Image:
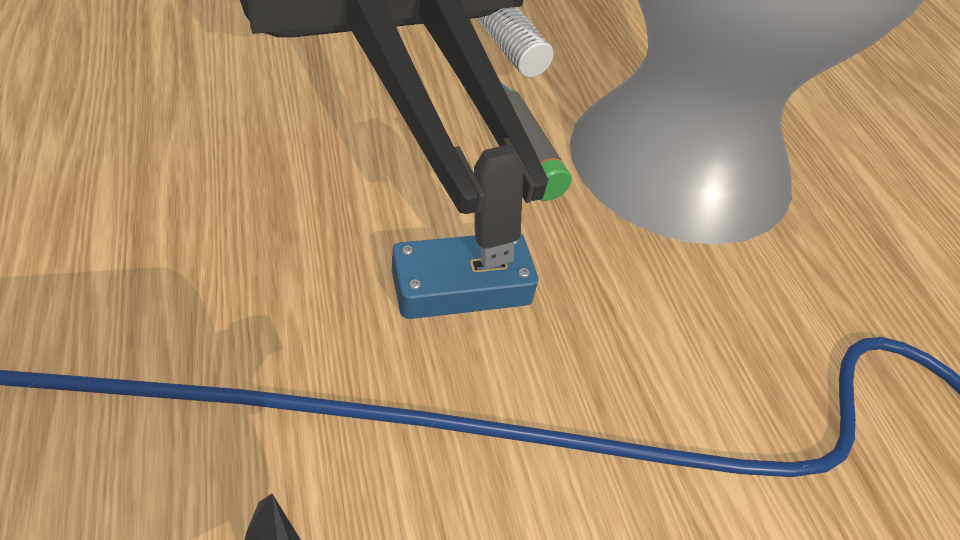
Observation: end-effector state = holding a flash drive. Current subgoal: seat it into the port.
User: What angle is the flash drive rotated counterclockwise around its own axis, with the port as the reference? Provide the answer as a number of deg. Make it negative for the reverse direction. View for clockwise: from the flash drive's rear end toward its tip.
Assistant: 9

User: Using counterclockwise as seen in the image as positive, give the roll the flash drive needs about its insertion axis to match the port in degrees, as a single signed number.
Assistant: -9

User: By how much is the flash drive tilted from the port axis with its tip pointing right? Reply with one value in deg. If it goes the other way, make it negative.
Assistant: 8

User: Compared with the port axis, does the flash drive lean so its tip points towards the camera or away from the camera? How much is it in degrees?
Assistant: Towards, 7 degrees

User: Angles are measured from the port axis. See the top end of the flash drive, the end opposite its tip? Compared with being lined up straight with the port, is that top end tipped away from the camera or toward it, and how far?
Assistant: Away from the camera, 7 degrees.

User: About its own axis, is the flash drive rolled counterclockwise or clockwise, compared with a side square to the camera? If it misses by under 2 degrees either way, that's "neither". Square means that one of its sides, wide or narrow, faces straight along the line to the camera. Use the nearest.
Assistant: Counterclockwise

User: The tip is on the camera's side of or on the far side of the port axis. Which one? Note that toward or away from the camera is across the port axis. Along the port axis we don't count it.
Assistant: Far side

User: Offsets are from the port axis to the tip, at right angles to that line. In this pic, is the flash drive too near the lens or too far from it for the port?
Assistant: Too far

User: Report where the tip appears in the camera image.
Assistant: (497, 262)

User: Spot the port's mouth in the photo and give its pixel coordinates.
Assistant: (489, 264)

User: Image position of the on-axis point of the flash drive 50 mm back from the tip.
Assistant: (499, 152)

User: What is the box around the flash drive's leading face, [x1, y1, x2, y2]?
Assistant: [480, 254, 513, 269]

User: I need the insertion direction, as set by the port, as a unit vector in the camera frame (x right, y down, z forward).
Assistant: [-0.11, 0.64, 0.76]

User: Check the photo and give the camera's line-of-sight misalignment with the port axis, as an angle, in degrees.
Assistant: 41 degrees

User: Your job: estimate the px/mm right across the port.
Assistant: 2.6

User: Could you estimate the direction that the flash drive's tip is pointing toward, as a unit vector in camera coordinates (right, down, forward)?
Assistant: [0.00, 0.74, 0.67]

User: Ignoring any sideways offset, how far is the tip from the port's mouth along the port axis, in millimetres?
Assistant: 0.8 mm

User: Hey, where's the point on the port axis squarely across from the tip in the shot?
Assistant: (489, 262)

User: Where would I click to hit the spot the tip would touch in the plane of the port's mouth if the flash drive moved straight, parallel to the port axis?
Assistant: (497, 263)
